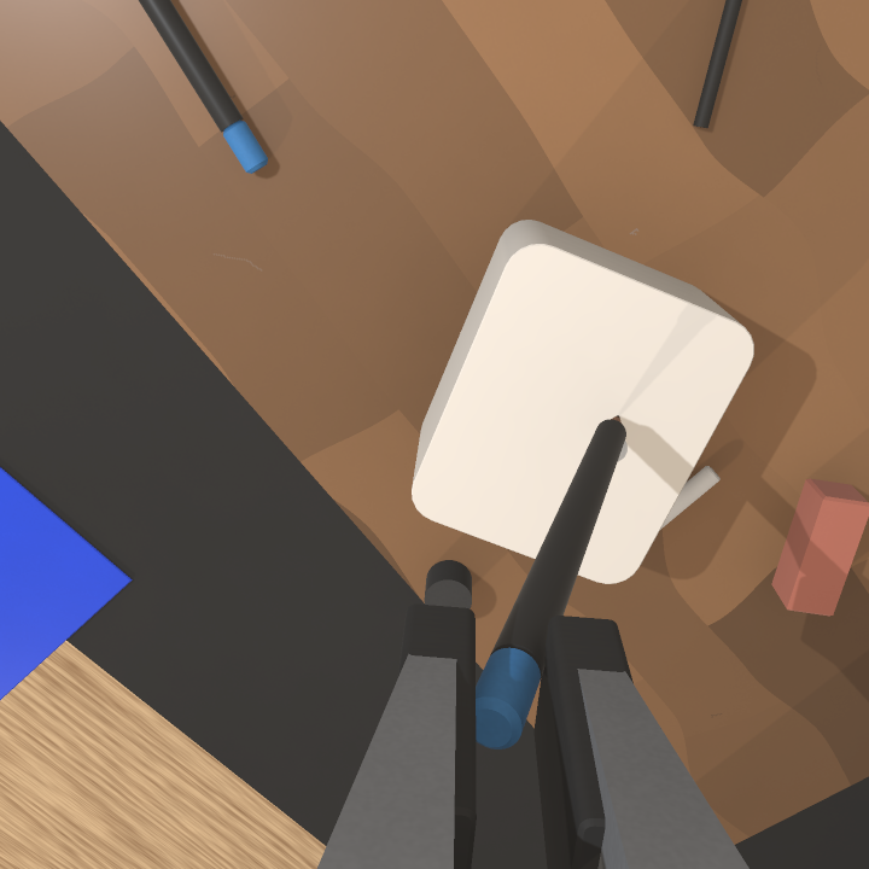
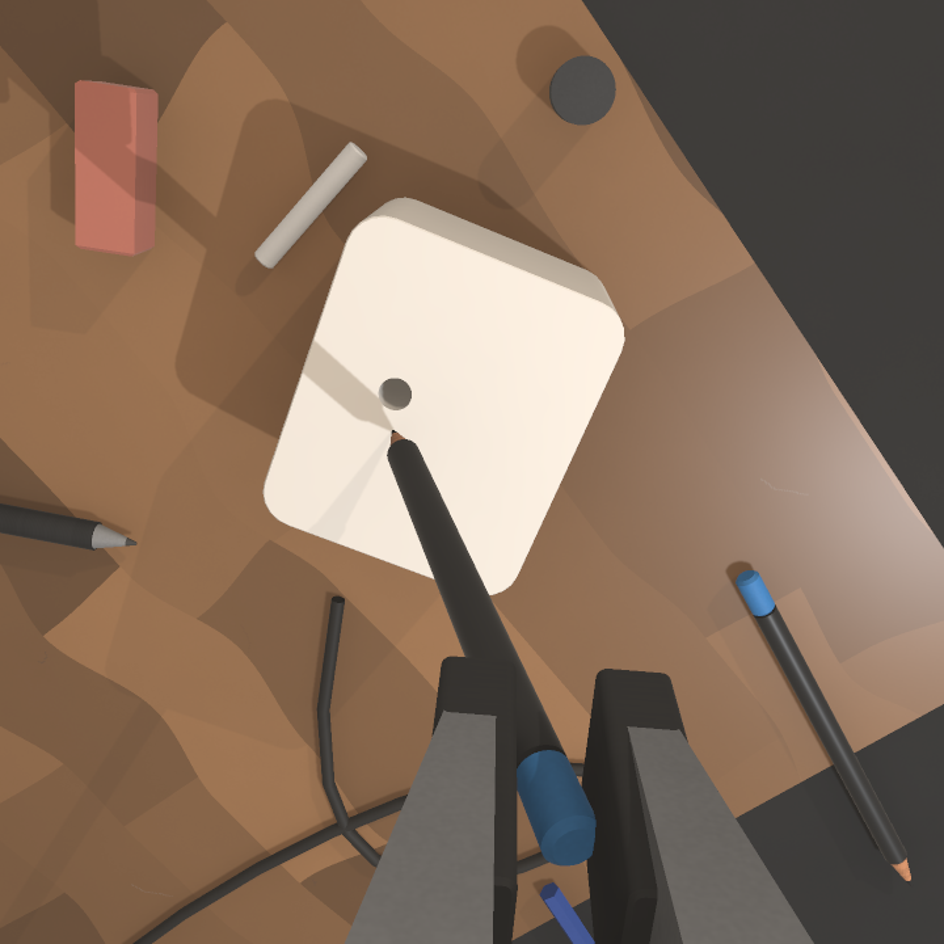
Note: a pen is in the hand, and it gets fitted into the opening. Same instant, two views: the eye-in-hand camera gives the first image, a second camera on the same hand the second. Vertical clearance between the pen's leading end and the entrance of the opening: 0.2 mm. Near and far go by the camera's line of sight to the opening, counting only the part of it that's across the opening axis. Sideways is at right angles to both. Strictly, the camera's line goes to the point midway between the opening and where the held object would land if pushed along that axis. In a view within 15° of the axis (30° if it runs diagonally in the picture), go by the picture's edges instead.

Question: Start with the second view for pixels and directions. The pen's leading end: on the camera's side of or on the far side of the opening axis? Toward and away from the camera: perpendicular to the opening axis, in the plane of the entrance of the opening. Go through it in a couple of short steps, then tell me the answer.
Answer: The second view: leading end at [393, 431], opening at [395, 394]
The first view: leading end at [618, 416], opening at [612, 449]
Let g be the gap along the axis, d the offset away from the second view's camera, and s the offset to the right in the second view
s ≈ 2.6 mm
In the second view it looks 8.1 mm out along the axis: 0.3 g + 0.95 d - 0.02 s = 8.1
In the first view it looks -7.0 mm out along the axis: 0.4 g - 0.64 d - 0.66 s = -7.0
Solving: g = 0.3 mm, d = 8.5 mm
=> Far side

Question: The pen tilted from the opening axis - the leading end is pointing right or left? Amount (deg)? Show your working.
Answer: Leading end at [393, 431]
50 mm back along its center line: [434, 525]
If it were straight, that would be at [361, 517]
The difference has a component of 71.4 px right
At about 5.44 px/mm, that's 71.4 / 5.44 = 13.1 mm
Its rear end leans asin(13.1 / 50) = 15° that way, so its leading end points left
=> 15° left
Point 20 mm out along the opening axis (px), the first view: [625, 480]
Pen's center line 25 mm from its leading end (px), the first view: [605, 447]
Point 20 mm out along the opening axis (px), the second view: [384, 421]
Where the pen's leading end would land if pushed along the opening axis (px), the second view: [393, 430]
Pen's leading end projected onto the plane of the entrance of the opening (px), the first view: [617, 416]
